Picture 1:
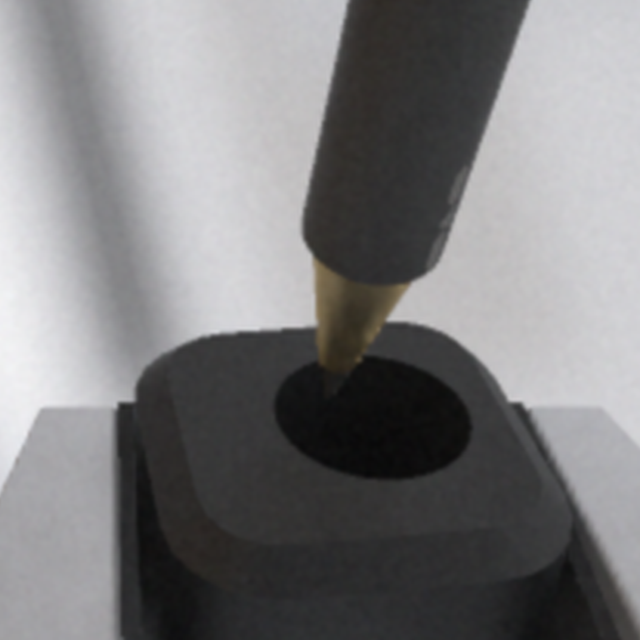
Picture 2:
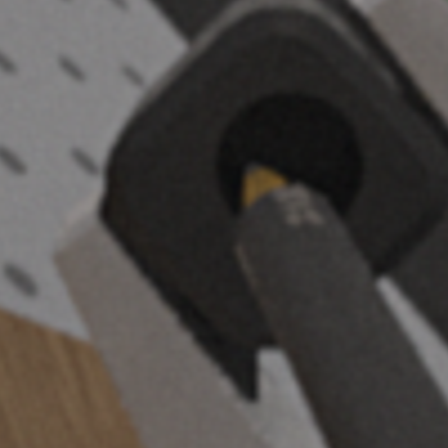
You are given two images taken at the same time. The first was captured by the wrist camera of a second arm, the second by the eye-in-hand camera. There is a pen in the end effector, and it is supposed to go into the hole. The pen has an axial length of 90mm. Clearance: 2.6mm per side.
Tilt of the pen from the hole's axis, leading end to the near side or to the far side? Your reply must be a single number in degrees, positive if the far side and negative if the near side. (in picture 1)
+14
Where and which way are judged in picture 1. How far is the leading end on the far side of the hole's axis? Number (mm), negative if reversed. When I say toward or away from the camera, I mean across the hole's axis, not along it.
+1.3
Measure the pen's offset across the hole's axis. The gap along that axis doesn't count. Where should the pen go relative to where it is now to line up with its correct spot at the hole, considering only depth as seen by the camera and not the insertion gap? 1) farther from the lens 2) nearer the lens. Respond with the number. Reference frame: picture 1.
2
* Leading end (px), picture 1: (327, 393)
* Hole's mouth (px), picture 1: (371, 413)
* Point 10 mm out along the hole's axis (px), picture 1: (389, 301)
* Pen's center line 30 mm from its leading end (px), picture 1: (415, 78)
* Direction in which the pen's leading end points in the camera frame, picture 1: [-0.03, 0.64, 0.77]
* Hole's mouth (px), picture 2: (289, 166)
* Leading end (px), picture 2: (252, 169)
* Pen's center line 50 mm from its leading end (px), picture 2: (373, 400)
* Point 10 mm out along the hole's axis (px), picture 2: (290, 182)
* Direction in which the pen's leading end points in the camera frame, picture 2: [-0.16, -0.42, 0.89]
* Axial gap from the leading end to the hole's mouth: 0.3 mm
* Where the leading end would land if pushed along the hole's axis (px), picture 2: (252, 168)
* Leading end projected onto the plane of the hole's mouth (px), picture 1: (327, 396)
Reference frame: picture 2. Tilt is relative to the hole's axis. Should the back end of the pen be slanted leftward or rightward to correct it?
It should be slanted leftward.
